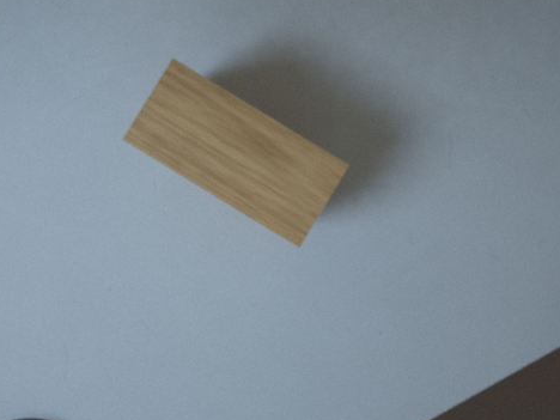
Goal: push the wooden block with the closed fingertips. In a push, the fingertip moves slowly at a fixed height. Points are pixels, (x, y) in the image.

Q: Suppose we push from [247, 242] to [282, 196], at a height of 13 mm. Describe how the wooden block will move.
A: It slides, and turns counterclockwise by about 25° (seen from above).
